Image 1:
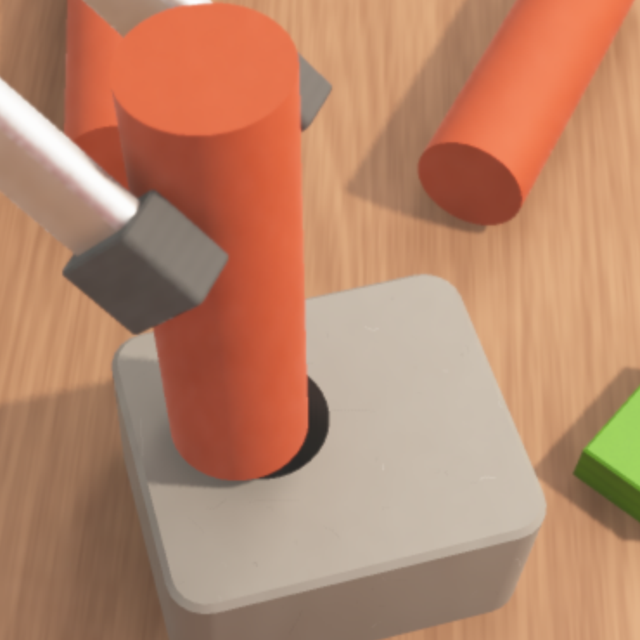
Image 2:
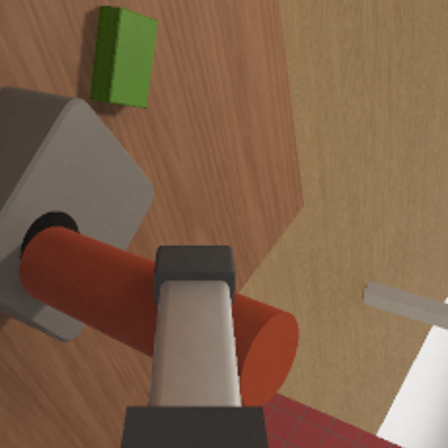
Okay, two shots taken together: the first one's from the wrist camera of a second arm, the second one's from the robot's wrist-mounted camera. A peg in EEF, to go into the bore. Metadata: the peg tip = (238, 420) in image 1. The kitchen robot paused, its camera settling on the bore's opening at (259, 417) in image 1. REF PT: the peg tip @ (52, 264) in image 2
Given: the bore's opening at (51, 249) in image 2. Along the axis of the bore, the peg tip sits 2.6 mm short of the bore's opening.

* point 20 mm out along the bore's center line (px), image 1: (261, 362)
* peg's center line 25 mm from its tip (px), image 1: (231, 344)
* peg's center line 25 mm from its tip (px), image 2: (100, 285)
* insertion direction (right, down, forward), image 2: [-0.80, -0.30, 0.51]
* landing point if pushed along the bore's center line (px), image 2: (47, 262)
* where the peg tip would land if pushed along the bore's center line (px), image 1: (238, 427)

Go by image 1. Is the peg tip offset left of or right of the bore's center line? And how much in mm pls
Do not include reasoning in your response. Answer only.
4.0 mm left

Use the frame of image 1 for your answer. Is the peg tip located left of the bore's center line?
yes

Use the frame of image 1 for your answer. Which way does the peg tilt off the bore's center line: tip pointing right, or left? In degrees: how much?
3° right

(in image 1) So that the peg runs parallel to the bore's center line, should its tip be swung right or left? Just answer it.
left

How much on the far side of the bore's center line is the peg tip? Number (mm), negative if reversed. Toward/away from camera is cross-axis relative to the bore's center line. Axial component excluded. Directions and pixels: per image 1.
-2.3

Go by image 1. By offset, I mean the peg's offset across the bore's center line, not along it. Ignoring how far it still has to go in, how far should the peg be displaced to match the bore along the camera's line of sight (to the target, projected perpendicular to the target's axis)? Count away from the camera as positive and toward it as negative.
+2.3 mm

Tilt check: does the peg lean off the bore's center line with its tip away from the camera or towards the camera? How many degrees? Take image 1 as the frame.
3° towards

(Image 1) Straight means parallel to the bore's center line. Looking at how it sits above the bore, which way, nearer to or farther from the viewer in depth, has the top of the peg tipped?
Away from the viewer

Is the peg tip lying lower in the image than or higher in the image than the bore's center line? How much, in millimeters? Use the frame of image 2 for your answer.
4.6 mm lower

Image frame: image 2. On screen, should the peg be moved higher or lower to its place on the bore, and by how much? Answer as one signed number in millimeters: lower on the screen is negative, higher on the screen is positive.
+4.6 mm
